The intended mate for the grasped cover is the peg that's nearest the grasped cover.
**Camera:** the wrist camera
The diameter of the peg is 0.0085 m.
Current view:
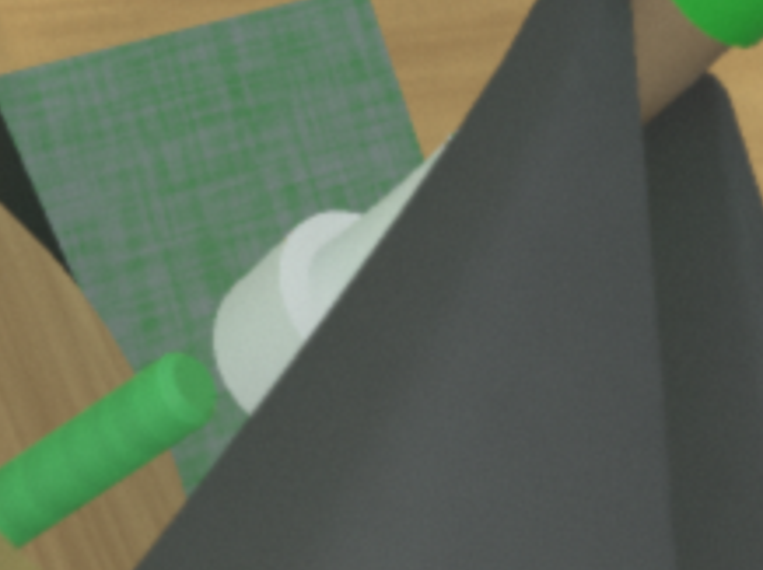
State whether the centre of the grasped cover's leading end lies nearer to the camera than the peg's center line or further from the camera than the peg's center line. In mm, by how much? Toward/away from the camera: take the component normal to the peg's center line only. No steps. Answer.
nearer, 0.6 mm
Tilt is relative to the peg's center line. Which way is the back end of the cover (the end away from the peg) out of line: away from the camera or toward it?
Toward it
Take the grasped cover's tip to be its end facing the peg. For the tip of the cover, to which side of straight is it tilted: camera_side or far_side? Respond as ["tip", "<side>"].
["tip", "far_side"]
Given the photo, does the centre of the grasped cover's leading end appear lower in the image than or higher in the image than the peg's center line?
lower
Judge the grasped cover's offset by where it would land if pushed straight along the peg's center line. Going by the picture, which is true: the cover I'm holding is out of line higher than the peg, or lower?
lower
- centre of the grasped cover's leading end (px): [295, 354]
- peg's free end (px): [195, 383]
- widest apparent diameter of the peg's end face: 59 px
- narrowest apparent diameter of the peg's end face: 35 px
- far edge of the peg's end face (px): [209, 373]
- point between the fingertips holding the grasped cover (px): [633, 40]
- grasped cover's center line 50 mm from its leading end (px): [596, 87]
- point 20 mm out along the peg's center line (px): [343, 283]
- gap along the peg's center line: 11.6 mm
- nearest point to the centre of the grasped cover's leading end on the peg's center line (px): [280, 325]
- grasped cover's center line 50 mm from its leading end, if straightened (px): [684, 94]
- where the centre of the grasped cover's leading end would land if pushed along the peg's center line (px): [208, 412]
